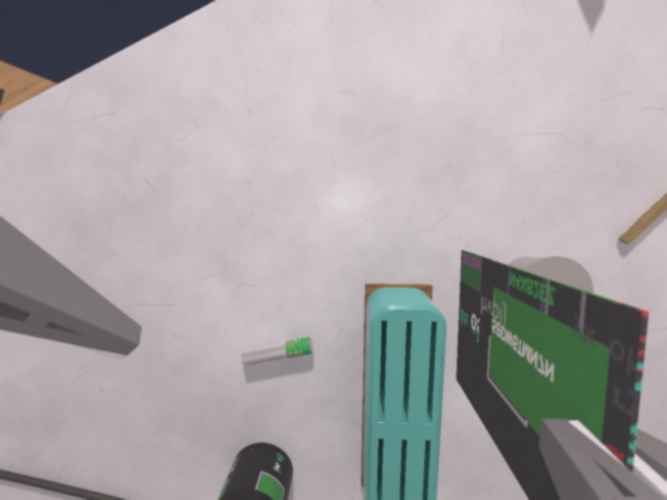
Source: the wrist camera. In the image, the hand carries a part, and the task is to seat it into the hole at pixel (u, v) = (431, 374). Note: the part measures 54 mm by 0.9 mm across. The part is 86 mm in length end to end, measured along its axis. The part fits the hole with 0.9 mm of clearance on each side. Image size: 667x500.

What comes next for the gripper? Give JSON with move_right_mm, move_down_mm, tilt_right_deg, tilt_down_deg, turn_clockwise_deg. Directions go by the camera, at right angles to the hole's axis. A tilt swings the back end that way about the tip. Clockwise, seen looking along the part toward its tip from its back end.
{"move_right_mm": -2.0, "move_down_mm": 41.6, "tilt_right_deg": 2, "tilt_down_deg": 2, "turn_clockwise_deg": 0}

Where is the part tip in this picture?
[459, 315]

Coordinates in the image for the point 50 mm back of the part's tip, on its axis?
[518, 373]

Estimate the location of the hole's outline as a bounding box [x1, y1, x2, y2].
[426, 321, 437, 423]

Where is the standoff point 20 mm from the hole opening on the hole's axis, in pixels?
[442, 396]

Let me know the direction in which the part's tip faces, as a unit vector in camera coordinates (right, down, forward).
[0.07, -0.11, 0.99]

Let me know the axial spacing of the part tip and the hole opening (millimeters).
30 mm

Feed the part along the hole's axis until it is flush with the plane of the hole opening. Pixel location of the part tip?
[439, 295]
